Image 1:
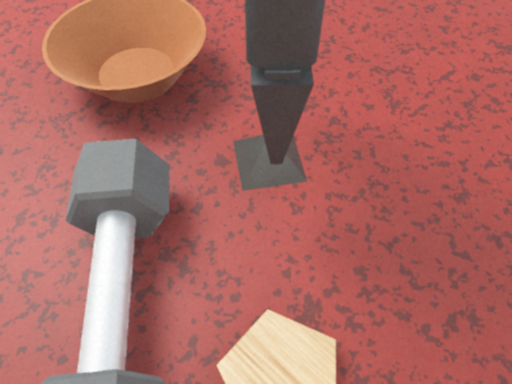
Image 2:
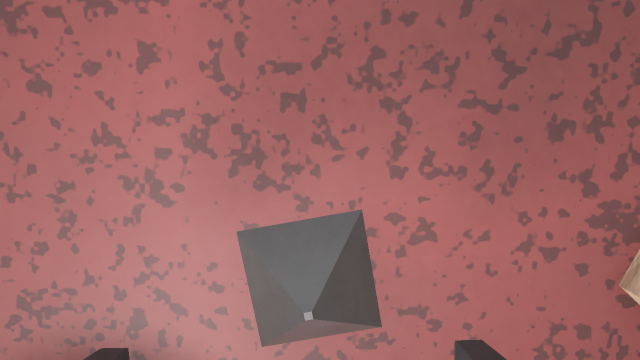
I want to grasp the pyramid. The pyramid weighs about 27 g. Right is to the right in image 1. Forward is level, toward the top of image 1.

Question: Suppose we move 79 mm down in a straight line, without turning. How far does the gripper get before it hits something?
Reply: About 58 mm
